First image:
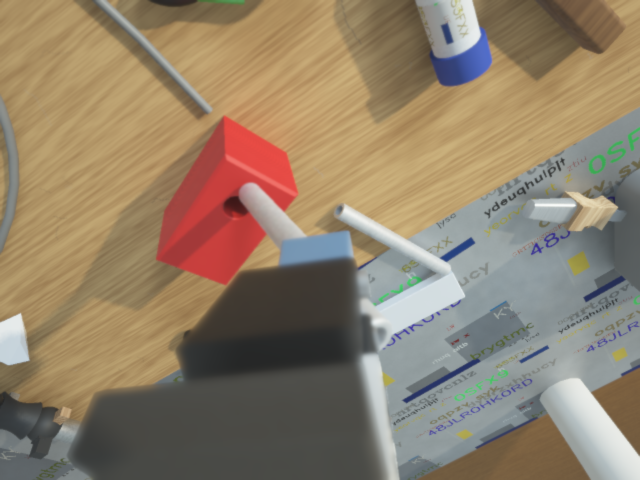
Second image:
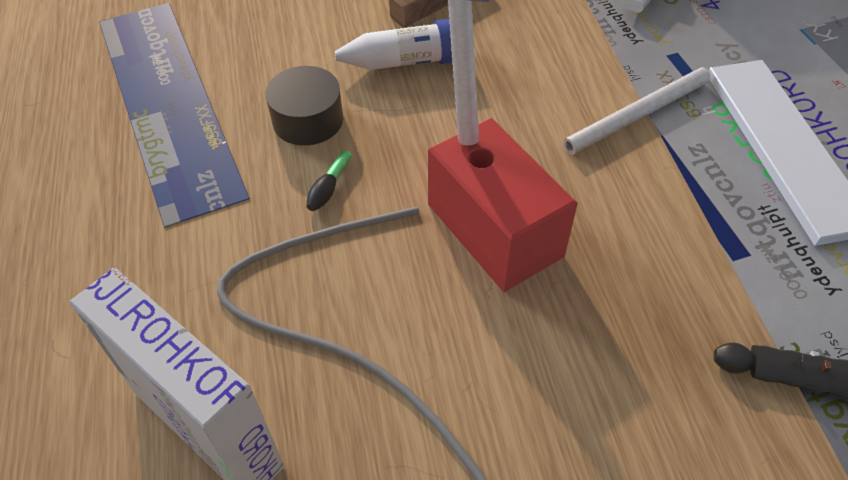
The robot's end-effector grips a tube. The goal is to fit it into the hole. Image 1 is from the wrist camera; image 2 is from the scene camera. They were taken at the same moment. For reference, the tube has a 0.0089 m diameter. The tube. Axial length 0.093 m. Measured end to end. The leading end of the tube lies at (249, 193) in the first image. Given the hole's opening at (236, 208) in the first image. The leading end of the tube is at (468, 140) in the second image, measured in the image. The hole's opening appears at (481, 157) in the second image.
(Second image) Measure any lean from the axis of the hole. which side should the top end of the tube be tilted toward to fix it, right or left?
right
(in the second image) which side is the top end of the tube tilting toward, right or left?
left
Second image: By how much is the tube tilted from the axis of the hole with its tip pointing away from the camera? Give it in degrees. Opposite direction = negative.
-16
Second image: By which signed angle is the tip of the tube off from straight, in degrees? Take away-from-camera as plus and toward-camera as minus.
-16°
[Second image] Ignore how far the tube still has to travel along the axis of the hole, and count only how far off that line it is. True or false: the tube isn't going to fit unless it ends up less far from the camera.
True
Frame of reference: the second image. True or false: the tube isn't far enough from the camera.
False
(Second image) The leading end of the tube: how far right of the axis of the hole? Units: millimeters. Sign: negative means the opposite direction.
-5.9
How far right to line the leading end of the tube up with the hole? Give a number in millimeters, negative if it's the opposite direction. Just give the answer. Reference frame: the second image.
+5.9
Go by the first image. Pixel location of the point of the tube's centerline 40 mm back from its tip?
(286, 235)
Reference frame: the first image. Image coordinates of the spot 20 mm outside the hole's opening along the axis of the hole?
(238, 237)
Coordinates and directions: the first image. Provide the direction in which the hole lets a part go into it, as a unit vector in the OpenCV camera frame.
[-0.19, -0.61, 0.77]
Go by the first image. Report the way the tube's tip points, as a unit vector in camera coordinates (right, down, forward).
[-0.43, -0.42, 0.80]
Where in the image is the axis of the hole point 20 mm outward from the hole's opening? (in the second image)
(484, 124)
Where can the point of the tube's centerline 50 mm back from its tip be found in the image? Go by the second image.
(461, 27)
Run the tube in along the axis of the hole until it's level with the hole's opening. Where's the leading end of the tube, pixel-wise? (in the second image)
(468, 143)
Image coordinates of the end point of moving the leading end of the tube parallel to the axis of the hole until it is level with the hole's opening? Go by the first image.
(249, 190)
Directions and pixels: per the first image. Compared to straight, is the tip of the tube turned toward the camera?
No
